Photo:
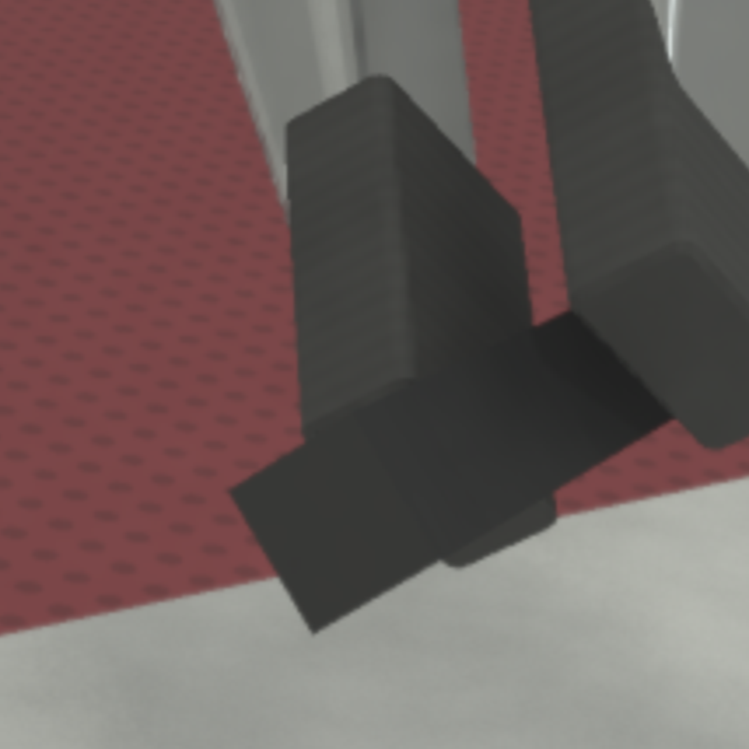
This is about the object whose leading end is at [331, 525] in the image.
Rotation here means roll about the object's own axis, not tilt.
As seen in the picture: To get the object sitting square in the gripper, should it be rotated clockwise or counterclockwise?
clockwise
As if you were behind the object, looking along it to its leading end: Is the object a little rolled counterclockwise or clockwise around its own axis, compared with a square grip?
clockwise
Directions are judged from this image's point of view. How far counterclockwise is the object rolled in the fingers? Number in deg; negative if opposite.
5
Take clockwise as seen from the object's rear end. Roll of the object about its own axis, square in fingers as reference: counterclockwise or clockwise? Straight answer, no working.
clockwise
